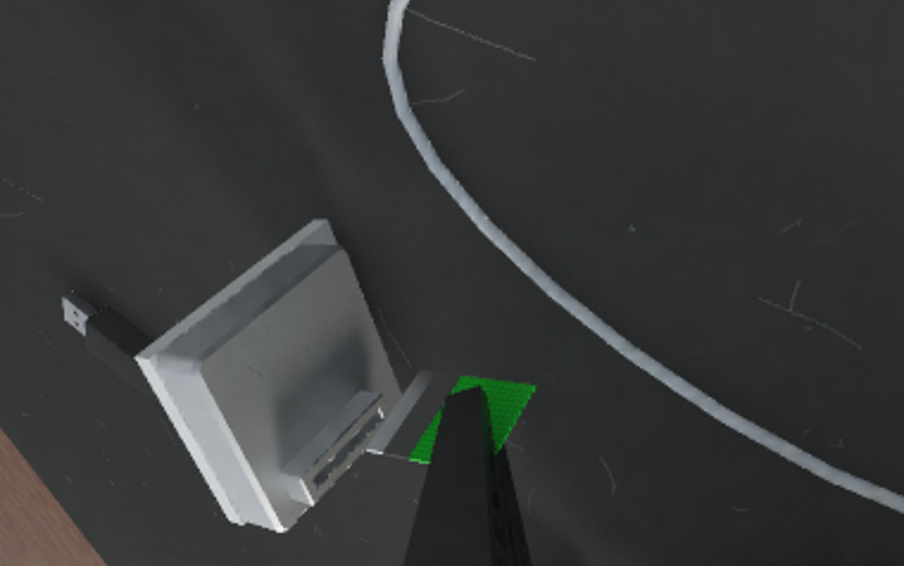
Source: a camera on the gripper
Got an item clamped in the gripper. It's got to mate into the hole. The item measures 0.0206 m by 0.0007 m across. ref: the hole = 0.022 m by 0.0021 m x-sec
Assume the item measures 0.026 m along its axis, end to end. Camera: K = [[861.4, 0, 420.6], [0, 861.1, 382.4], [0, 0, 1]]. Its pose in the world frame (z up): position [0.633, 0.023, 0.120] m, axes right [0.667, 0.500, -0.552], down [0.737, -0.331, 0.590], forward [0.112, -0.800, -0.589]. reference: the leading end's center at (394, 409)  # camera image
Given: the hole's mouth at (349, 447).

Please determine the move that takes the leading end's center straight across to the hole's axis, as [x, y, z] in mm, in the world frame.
[6.8, -4.3, 4.9]
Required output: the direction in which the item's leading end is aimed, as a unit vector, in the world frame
[-0.54, -0.84, 0.00]
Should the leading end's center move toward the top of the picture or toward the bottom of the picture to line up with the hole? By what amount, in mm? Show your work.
Leading end at (394, 409), hole at (349, 447)
Gap along the axis ≈ 11.6 mm
Pushed straight in, it lands at (350, 401)
Its miss has a component of 45.5 px toward the top of the picture
Scale that way ≈ 5.0 px/mm
Offset = 45.5 / 5.0 = 9.1 mm
Final answer: Down, 9.1 mm
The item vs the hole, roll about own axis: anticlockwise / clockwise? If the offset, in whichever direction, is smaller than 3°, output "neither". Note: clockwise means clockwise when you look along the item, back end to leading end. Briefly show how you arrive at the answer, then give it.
Across its leading end, its midline runs from (367, 449) to (421, 371)
Matched to the hole, that would run from (363, 442) to (424, 378)
So it's rolled about 10° anticlockwise
Final answer: Anticlockwise
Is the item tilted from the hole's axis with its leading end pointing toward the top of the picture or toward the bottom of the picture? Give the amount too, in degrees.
0°
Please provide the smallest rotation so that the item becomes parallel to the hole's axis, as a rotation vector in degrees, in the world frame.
[0, 0, 0]
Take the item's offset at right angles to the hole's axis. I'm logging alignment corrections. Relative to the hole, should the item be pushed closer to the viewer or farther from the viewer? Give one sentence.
It should be pushed farther from the viewer.
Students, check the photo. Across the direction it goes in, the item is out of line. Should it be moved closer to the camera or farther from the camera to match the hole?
Farther
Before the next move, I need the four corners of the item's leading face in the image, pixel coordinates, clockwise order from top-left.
(420, 370), (421, 372), (368, 450), (366, 448)
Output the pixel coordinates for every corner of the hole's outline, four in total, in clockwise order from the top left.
(379, 410), (382, 418), (317, 487), (313, 479)
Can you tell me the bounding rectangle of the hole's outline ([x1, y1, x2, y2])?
[313, 410, 382, 487]
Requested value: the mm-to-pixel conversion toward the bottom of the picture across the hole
5.0
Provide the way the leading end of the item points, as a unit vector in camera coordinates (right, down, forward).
[-0.78, -0.11, 0.61]
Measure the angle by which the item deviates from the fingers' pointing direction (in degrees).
62°
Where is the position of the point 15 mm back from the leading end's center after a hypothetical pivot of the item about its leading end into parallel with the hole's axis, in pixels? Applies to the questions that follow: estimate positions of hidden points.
(458, 420)
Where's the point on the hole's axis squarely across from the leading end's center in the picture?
(393, 457)
